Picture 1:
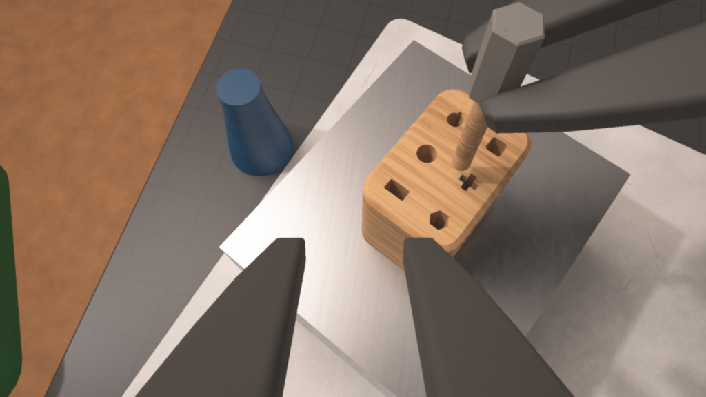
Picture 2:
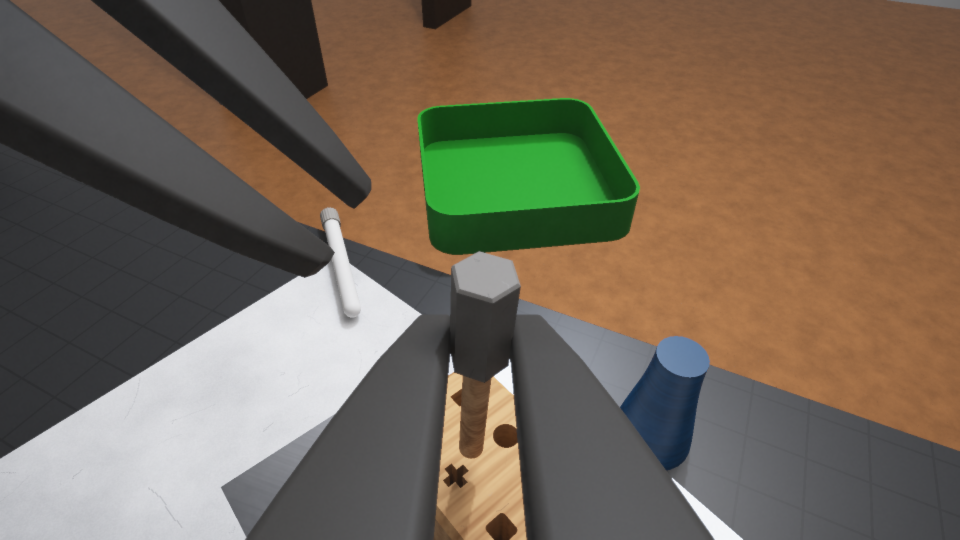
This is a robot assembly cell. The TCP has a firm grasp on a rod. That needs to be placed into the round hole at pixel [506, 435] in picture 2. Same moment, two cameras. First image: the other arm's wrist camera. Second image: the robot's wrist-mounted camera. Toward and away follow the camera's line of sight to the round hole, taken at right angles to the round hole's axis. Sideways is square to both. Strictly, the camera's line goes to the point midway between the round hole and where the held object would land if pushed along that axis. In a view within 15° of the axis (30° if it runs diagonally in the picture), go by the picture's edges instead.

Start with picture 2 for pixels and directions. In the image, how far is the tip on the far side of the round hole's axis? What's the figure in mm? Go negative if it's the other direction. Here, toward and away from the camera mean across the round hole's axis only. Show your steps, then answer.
Picture 2: tip at [471, 447], round hole at [506, 435]
Picture 1: tip at [461, 162], round hole at [426, 153]
Let g be the gap along the axis, d the offset away from picture 2's camera, and s the offset to the right in picture 2
s ≈ -8.7 mm
In picture 2 it looks -3.3 mm out along the axis: 0.5 g + 0.87 d + 0.05 s = -3.3
In picture 1 it looks 0.1 mm out along the axis: 0.47 g - 0.39 d + 0.79 s = 0.1
Solving: g = 8.2 mm, d = -8.0 mm
Answer: -8.0
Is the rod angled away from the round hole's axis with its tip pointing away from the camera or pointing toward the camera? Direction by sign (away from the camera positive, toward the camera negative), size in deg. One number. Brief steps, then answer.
If it were straight, the rod would be seen about 29° from end-on
It's seen about 28° from end-on
Its top leans 29 - 28 = 1° toward the camera, so its tip points away from the camera
Answer: 1
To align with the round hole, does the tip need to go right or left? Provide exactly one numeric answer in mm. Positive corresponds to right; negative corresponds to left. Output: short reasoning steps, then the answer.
Tip at [471, 447], round hole at [506, 435]
Gap along the axis ≈ 8.1 mm
Pushed straight in, it lands at [471, 463]
Its miss has a component of 33.9 px left
Scale that way ≈ 3.9 px/mm
Offset = 33.9 / 3.9 = 8.7 mm
Answer: 8.7
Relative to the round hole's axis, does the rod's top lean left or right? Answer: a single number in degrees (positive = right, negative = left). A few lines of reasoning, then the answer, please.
Tip at [471, 447]
50 mm back along its center line: [482, 310]
If it were straight, that would be at [467, 305]
The difference has a component of 15.0 px right
At about 5.63 px/mm, that's 15.0 / 5.63 = 2.7 mm
Its top leans asin(2.7 / 50) = 3° that way, so its tip points left
Answer: 3
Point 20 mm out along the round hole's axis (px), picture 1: [435, 122]
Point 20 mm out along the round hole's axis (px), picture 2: [508, 391]
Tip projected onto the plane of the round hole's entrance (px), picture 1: [456, 173]
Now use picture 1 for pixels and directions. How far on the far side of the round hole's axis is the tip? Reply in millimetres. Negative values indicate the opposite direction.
-3.5
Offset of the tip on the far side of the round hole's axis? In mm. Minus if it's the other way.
-3.5
